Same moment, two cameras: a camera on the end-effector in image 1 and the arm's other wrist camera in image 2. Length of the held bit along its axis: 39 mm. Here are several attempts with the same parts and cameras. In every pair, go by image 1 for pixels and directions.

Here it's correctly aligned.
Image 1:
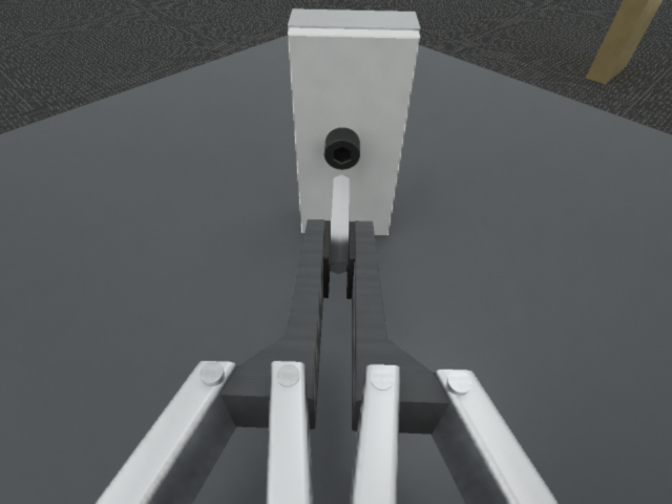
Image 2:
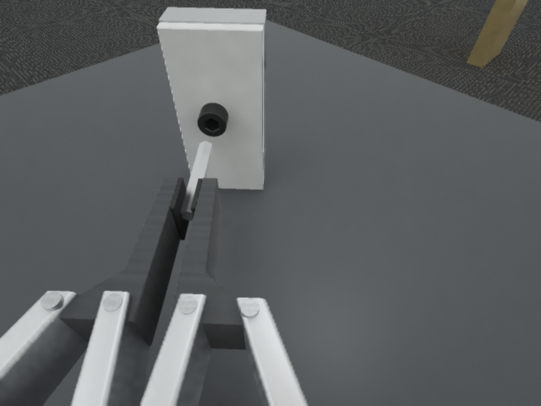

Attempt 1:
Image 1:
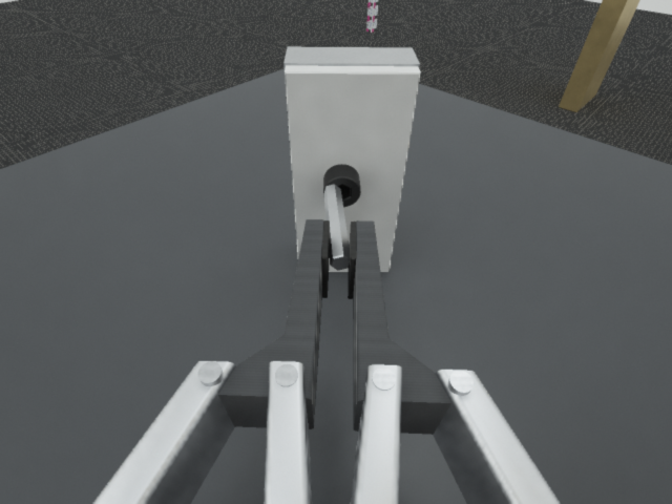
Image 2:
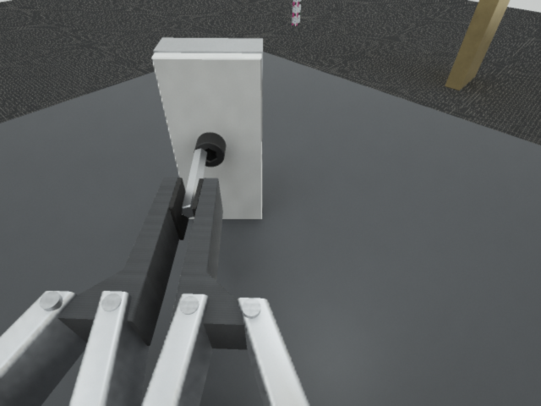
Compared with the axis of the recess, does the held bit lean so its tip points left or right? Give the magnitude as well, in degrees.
3 degrees left
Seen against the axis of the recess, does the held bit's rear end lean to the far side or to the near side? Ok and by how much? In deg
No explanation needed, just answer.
4 degrees to the near side
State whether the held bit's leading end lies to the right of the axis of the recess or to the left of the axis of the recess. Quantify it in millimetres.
3.4 mm left
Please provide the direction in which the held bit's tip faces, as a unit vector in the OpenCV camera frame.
[-0.06, -0.63, 0.77]
